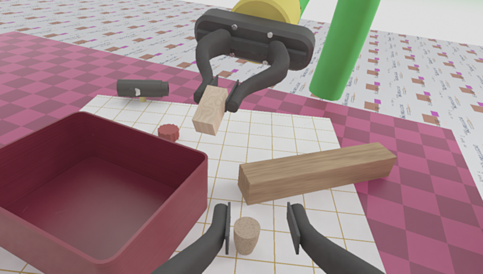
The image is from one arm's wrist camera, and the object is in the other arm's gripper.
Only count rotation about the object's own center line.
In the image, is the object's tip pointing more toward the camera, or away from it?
Toward
